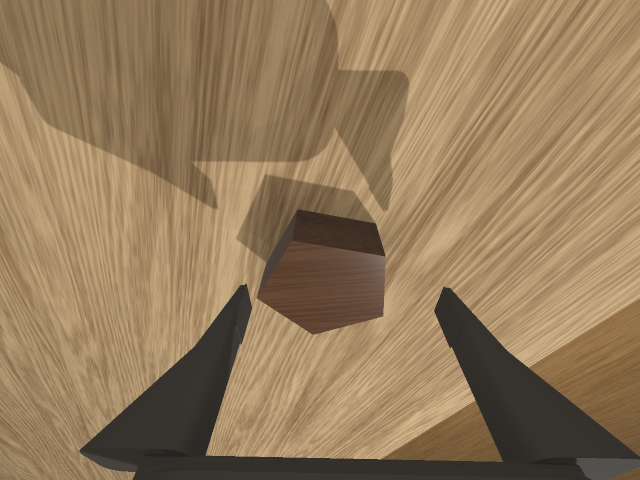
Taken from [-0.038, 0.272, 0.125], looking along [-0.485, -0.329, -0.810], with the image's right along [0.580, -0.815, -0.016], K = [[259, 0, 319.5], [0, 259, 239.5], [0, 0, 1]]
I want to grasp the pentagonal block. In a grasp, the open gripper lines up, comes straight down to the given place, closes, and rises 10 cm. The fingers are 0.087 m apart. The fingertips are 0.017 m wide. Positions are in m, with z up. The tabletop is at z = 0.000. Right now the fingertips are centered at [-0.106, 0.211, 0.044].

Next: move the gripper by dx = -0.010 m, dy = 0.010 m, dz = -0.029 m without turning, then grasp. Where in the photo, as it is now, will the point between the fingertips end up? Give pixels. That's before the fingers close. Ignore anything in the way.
[315, 259]

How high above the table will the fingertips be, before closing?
0.015 m

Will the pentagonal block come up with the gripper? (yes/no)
yes
